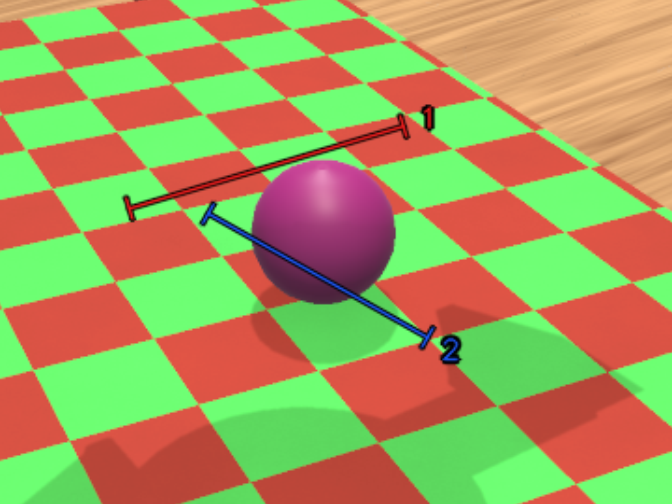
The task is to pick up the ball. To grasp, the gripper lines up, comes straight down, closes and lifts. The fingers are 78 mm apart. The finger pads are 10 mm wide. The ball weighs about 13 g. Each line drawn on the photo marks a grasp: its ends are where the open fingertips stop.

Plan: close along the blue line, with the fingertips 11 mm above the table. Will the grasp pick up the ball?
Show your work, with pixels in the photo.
Open fingertips: (208, 213) and (427, 337)
Way in: clear.
The fingers overlap it by 24 mm from their tips.
Width at the pads: 33 mm
Once gripped, the pads press on it about 10° from head-on.
Weight: about 13 g
Center of mass: (323, 231), 7 mm horizontally from the middle of where it's gripped
The pads can hold that.
Answer: Yes.
